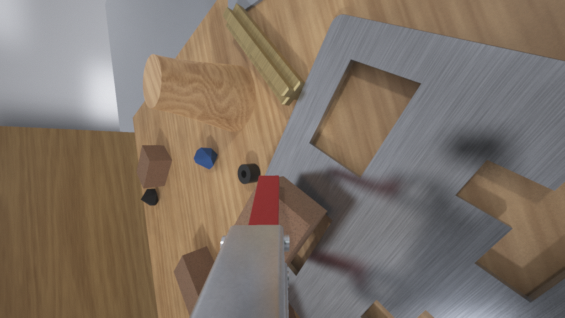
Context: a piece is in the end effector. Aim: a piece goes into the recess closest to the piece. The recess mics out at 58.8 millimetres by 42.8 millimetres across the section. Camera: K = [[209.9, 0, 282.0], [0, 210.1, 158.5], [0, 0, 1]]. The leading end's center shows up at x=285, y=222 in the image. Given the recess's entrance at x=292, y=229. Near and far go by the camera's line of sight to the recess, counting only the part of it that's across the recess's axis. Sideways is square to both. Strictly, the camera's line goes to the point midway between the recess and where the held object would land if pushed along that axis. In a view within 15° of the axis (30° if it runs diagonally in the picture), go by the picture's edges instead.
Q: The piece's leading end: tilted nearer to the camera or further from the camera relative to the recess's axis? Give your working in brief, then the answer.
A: If it were straight, the piece would be seen about 44° from end-on
It's seen about 33° from end-on
Its tail end leans 44 - 33 = 11° nearer to the camera, so its leading end points further from the camera
=> Further
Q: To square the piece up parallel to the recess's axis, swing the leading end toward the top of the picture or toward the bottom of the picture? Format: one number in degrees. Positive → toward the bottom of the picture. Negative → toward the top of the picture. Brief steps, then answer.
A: Leading end at x=285, y=222
10 mm back along its center line: x=278, y=226
If it were straight, that would be at x=275, y=226
The difference has a component of 1.4 px toward the bottom of the picture
At about 1.51 px/mm, that's 1.4 / 1.51 = 0.9 mm
Its tail end leans asin(0.9 / 10) = 5° that way, so its leading end points toward the top of the picture
=> 5
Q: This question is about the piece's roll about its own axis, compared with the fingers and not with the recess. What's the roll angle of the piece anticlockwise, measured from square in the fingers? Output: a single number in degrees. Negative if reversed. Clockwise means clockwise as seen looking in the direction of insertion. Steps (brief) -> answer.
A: Across its leading end, its midline runs from x=266, y=205 to x=305, y=241
Square in the fingers, that would run from x=263, y=213 to x=309, y=231
So it's rolled about 23° clockwise
=> -23
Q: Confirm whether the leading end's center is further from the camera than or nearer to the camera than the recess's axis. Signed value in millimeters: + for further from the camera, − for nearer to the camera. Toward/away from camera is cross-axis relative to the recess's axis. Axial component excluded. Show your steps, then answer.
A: Leading end at x=285, y=222, recess at x=292, y=229
Gap along the axis ≈ 10.5 mm
Pushed straight in, it lands at x=293, y=218
Its miss has a component of 5.0 px nearer to the camera
Scale that way ≈ 0.97 px/mm
Offset = 5.0 / 0.97 = 5.2 mm
=> -5.2
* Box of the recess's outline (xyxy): [262, 182, 332, 276]
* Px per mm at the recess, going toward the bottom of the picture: 1.4
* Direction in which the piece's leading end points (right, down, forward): [0.48, -0.03, 0.88]
